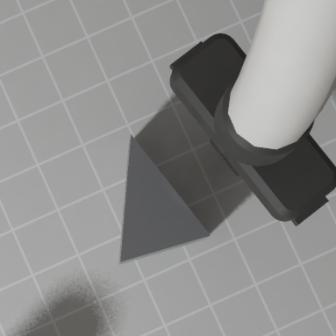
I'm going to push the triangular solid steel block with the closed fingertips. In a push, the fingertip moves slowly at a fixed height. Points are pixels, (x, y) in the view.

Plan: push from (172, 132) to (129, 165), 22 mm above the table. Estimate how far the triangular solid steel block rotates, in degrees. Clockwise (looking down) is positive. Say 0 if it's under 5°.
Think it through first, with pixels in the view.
In the view, it goes mostly left.
The center of mass is at (152, 213).
The push's line passes above the center of mass.
Pushing left, above the center of mass, turns it counterclockwise.
Answer: -23
